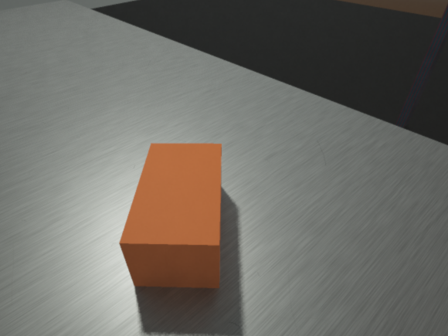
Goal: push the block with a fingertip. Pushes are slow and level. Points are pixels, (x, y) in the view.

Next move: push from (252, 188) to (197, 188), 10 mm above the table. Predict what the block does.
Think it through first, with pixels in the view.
In the view, it goes mostly left.
The center of mass is at (181, 208). Projected to the push's height, it's at (182, 218).
The push's line passes above the center of mass.
Pushing left, above the center of mass, turns it counterclockwise.
Answer: It slides, and turns counterclockwise by about 20° (seen from above).
